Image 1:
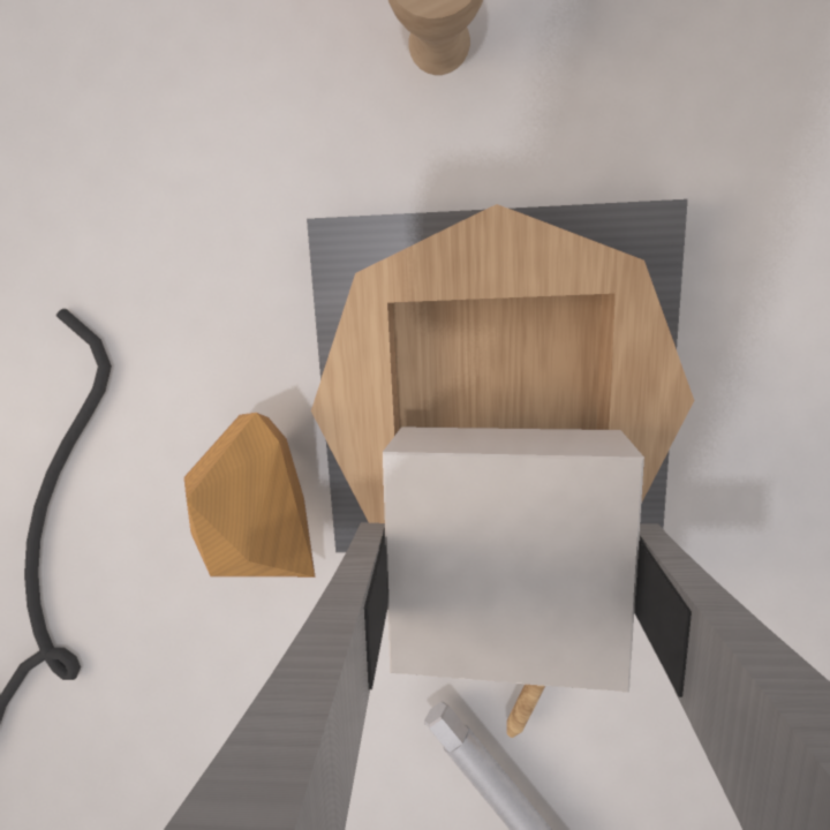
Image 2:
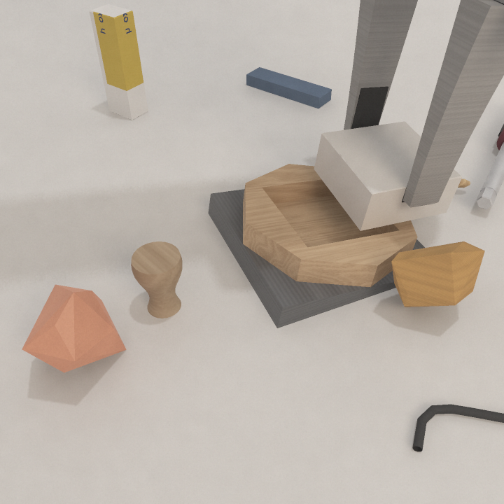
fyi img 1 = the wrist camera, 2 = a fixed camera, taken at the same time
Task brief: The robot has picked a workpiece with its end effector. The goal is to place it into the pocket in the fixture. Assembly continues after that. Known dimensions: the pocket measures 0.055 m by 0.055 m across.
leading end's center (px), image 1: (506,529)
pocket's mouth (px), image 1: (500,407)
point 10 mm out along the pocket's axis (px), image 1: (503,418)
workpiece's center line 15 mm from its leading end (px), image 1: (507,554)
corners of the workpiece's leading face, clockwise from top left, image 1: (401,426), (620,429), (609,629), (406,616)
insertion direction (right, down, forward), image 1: [0.06, -0.26, 0.96]
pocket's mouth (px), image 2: (328,208)
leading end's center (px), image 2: (378,191)
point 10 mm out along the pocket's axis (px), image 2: (332,192)
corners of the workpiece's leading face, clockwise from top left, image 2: (313,169), (393,156), (445,213), (360,231)
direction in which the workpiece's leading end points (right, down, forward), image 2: [-0.10, 0.71, 0.70]
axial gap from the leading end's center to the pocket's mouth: 6 mm
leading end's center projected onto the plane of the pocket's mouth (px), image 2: (375,199)
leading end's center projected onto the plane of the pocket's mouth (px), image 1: (504,519)
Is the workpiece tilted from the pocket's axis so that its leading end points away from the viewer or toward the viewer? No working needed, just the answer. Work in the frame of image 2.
away
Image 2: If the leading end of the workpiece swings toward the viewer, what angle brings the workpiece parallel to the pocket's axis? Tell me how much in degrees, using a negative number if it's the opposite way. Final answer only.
5.9
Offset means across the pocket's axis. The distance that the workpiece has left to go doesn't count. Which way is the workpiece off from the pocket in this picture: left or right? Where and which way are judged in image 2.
right
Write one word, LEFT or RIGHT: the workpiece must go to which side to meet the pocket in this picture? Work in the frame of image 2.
LEFT
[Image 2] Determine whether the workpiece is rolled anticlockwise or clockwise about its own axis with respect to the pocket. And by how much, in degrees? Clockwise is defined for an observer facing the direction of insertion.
clockwise, 1.0°
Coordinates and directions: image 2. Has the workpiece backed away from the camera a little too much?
Yes
